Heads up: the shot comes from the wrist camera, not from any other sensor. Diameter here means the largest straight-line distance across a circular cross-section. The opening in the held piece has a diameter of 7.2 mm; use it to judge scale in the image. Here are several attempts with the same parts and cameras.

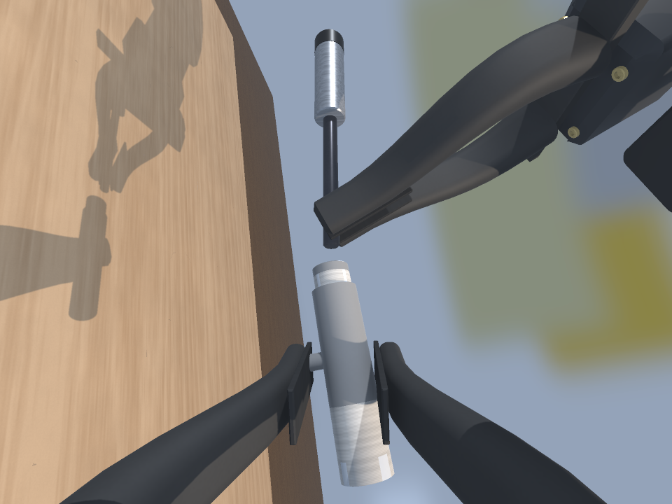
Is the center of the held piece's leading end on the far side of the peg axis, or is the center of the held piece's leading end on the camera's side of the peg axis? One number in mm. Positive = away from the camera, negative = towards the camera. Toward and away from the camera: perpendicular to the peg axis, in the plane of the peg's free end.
-4
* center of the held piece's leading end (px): (330, 267)
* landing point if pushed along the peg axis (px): (329, 243)
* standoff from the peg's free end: 10 mm

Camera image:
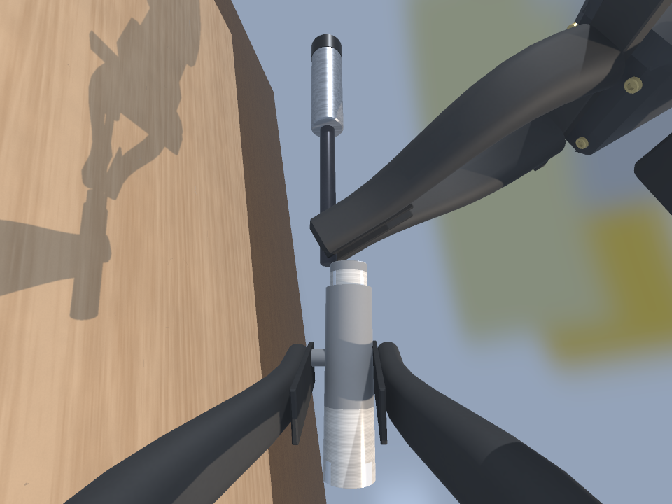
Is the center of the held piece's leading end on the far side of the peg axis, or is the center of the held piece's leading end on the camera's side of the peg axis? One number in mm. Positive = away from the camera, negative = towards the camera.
-5
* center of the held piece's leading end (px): (348, 264)
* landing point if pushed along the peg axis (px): (348, 260)
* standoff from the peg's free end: 1 mm

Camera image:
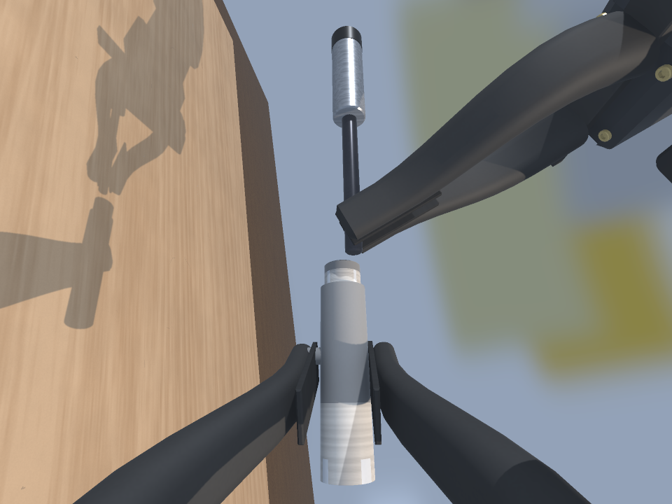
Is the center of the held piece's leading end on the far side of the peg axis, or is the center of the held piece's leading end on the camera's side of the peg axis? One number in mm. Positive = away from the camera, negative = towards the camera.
5
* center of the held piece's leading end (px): (342, 266)
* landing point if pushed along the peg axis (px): (341, 257)
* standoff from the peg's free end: 4 mm

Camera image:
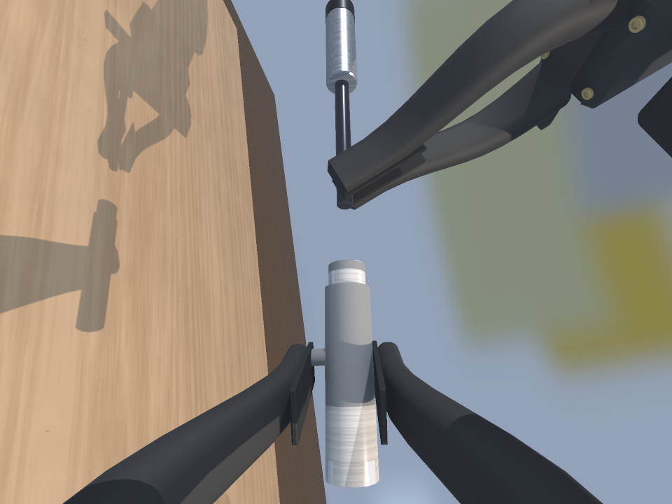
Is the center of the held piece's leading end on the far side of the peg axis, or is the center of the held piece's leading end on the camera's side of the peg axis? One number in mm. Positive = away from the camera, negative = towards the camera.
0
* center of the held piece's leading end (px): (346, 265)
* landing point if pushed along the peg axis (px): (344, 206)
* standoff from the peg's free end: 25 mm

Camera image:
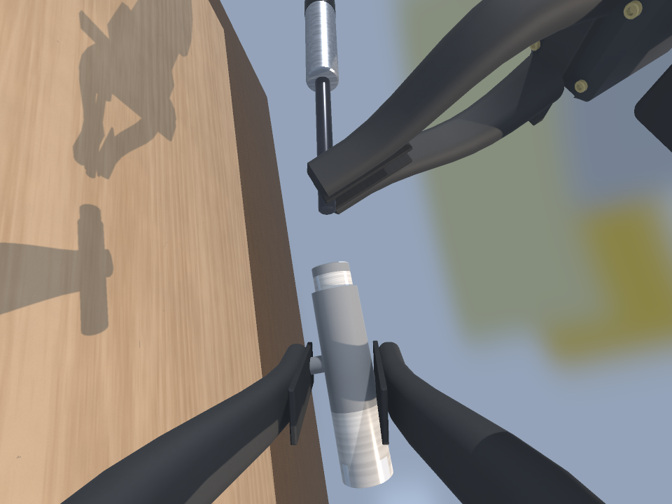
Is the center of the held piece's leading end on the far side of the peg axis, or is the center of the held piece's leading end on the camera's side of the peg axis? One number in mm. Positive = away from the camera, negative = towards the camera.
3
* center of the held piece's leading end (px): (330, 266)
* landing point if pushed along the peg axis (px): (328, 215)
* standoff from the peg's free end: 21 mm

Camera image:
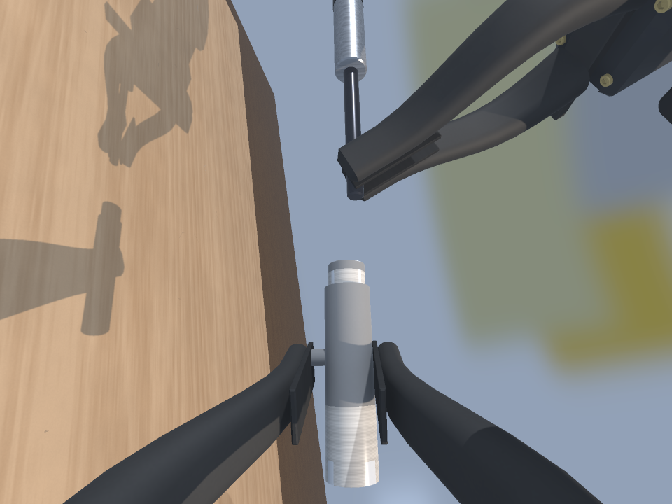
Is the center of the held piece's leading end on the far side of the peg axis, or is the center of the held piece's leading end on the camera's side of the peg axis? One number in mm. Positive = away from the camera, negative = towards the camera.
6
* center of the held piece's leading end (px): (346, 265)
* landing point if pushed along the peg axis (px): (344, 204)
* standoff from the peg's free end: 26 mm

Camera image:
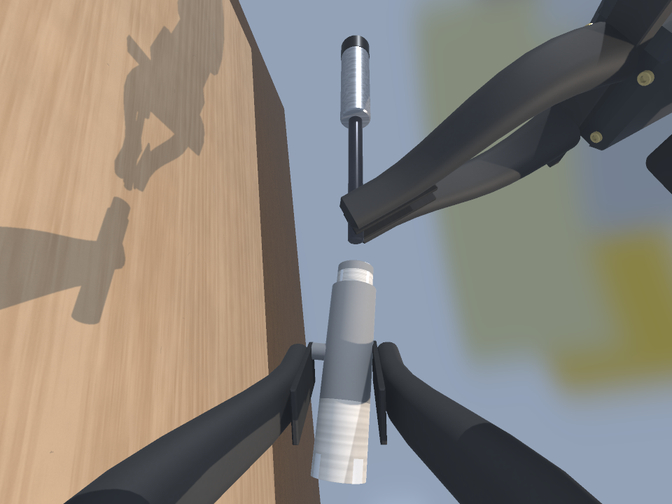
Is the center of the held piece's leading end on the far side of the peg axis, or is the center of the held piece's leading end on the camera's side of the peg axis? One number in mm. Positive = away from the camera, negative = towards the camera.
-2
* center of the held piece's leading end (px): (355, 267)
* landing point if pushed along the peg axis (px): (355, 239)
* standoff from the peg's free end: 12 mm
